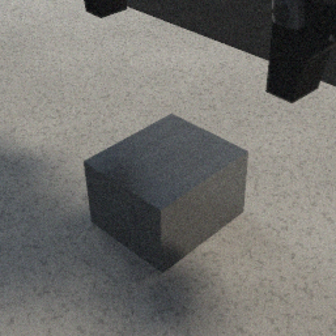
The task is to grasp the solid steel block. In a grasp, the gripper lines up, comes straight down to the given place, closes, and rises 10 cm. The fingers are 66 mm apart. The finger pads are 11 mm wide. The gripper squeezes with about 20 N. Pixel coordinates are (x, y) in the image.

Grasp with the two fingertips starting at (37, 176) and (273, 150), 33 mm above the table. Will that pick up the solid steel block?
No
